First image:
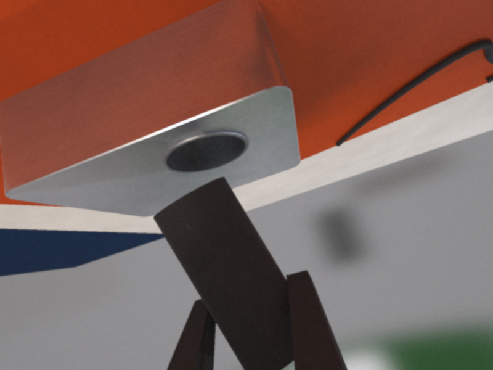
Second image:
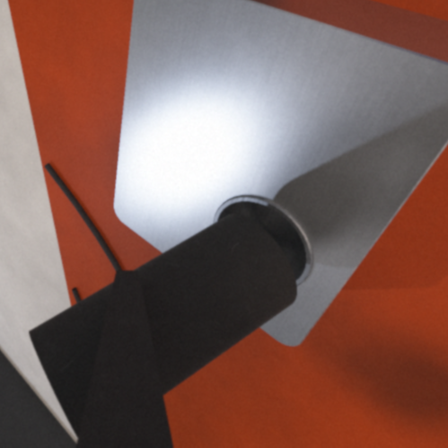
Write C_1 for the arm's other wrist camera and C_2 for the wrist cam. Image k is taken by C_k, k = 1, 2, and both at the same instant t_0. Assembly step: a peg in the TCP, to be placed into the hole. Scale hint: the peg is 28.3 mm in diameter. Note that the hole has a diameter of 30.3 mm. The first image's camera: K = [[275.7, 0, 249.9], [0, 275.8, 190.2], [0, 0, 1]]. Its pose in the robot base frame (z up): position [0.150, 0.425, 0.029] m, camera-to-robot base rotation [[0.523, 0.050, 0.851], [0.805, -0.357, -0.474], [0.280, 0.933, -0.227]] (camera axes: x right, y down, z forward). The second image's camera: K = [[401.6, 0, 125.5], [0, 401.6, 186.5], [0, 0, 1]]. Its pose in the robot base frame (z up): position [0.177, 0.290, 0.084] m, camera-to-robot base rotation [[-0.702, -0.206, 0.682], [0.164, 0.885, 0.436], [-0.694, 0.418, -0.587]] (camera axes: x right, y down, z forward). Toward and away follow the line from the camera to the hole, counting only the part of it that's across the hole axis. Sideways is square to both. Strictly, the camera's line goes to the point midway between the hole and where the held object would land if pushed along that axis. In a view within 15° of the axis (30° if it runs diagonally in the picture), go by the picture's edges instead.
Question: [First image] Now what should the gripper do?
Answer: Swing the peg's rear end 16° to the left and 10° nearer to the camera, pivoting on its leading end. Move the peg 9.7 mm to the right and 1.7 mm further from the camera. Then push it straight in.
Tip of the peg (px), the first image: (190, 197)
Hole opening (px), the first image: (207, 155)
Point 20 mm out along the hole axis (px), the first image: (220, 205)
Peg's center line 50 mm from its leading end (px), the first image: (263, 318)
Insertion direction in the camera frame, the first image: [-0.28, -0.93, 0.23]
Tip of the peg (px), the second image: (255, 259)
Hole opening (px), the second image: (257, 244)
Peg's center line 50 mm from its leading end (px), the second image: (94, 362)
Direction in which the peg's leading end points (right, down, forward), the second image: [0.85, -0.43, 0.30]
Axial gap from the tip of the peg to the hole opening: 14.6 mm
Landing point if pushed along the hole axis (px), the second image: (280, 233)
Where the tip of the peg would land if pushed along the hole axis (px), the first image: (180, 159)
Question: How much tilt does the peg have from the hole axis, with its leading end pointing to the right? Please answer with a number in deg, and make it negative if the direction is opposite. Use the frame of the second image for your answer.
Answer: 11
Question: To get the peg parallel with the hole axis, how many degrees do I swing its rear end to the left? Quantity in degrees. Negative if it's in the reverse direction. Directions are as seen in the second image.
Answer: -11
